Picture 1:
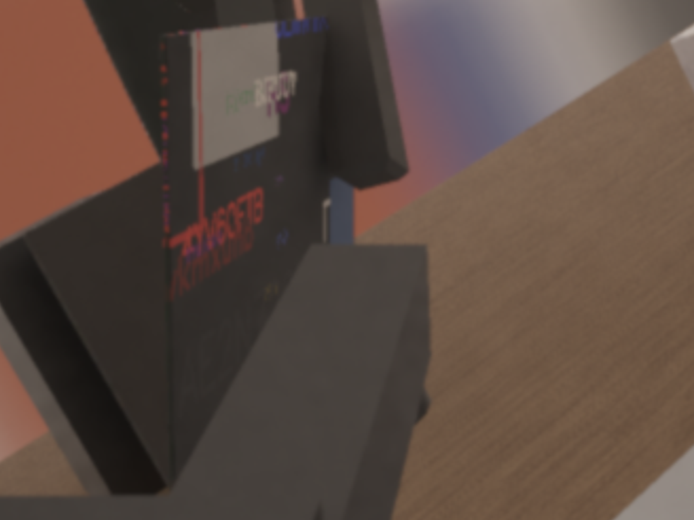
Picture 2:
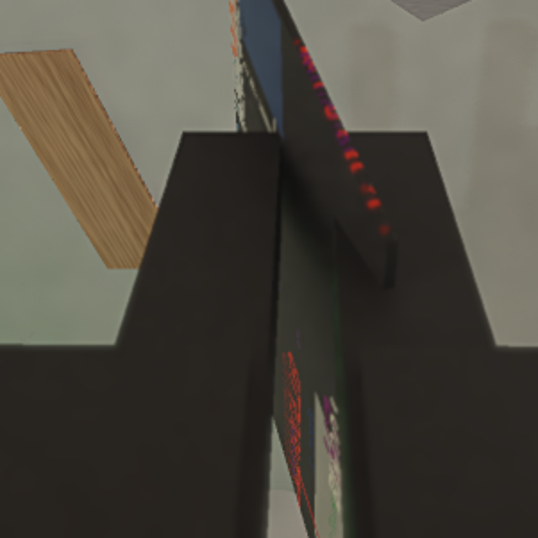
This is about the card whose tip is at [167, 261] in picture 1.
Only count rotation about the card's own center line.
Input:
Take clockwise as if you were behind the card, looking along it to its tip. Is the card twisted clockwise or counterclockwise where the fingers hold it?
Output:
counterclockwise
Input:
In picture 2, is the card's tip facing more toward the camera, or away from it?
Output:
away
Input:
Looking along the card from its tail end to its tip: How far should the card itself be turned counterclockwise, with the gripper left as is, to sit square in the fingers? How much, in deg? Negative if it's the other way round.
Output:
-17
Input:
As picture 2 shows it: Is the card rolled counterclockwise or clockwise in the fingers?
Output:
counterclockwise
